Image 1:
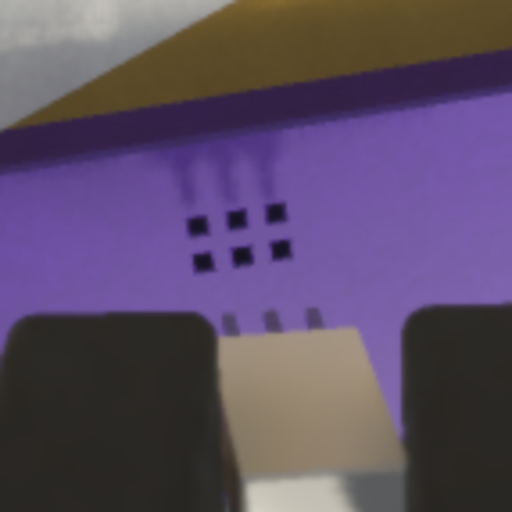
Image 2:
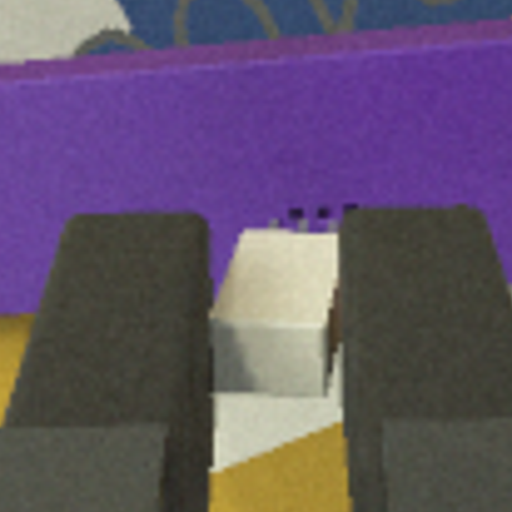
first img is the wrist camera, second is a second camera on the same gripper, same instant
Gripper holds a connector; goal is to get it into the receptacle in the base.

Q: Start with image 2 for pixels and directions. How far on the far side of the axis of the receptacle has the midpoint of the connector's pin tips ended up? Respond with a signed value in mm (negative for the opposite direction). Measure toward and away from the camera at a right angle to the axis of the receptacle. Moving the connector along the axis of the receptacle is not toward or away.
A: -2

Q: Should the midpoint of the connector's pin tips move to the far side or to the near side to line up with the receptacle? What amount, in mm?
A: Far side, 2 mm

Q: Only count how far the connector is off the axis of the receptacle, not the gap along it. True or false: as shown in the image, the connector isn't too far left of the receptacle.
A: False

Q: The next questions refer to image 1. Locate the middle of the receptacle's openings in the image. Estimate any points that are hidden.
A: (239, 238)

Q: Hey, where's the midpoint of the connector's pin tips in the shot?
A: (270, 335)

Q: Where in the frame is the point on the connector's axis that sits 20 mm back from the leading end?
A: (315, 486)

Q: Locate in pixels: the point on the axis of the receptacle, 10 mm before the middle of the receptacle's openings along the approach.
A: (257, 297)

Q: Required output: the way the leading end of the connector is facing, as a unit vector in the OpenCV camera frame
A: [-0.12, -0.36, 0.92]

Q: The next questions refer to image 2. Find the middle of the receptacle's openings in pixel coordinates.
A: (325, 226)

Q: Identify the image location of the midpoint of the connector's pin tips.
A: (304, 237)

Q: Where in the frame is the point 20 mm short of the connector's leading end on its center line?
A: (274, 335)

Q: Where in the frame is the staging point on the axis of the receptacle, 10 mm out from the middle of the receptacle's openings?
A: (313, 268)

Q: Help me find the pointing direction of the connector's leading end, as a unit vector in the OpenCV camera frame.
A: [0.14, -0.33, 0.93]

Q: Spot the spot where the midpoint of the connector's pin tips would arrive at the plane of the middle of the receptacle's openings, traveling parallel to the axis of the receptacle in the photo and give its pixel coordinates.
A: (316, 198)

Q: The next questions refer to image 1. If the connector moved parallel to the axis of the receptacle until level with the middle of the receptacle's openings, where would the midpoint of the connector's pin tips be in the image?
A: (253, 276)

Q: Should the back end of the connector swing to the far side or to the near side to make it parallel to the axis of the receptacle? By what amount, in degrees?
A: 0 degrees
